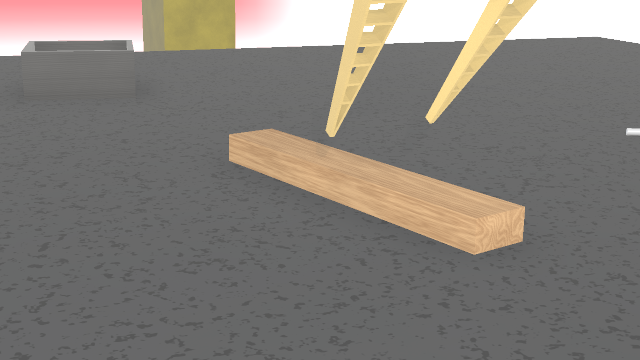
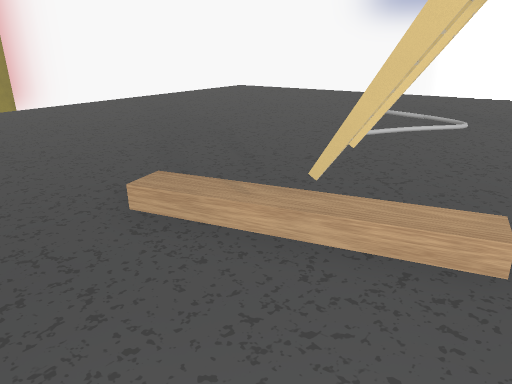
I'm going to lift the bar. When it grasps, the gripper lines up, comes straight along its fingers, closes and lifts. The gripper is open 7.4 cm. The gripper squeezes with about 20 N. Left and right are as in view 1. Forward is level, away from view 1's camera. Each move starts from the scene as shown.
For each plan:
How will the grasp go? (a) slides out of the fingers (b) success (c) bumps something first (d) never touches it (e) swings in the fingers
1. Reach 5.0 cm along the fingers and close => b
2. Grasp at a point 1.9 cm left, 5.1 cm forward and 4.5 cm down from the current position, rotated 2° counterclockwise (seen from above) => b
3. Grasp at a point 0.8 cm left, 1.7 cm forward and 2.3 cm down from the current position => d
